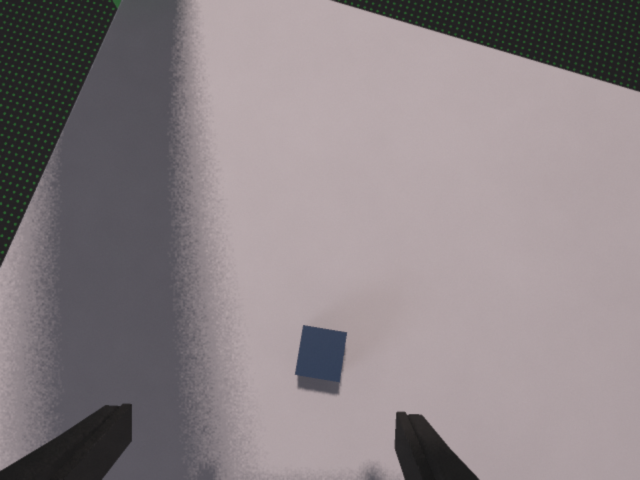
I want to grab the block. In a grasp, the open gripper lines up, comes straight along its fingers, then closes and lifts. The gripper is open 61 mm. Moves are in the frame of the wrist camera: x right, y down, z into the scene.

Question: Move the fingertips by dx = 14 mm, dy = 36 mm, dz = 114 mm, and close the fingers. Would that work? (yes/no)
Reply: no
